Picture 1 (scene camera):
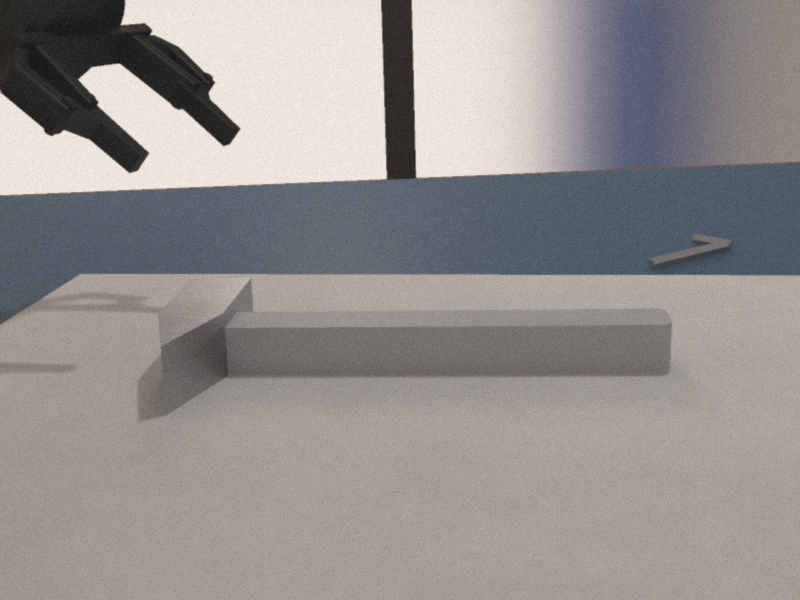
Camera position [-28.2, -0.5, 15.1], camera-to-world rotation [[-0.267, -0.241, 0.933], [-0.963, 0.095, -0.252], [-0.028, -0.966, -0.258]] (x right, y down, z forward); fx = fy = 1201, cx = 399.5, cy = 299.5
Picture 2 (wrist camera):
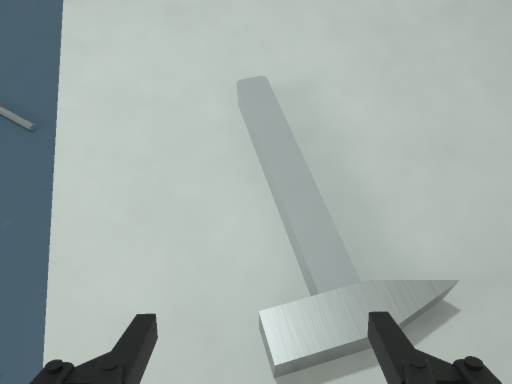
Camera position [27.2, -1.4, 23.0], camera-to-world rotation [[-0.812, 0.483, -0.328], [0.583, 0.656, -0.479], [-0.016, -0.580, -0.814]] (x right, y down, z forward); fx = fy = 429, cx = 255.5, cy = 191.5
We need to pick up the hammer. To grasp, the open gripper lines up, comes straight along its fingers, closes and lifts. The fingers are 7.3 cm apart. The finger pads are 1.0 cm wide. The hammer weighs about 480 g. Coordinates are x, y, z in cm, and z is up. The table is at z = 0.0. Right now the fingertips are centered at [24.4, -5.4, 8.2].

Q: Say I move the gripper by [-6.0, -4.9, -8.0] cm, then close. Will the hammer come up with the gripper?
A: No.

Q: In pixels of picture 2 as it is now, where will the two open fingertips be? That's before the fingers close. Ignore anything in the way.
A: [234, 245] and [357, 243]

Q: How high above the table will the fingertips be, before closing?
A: 0.3 cm
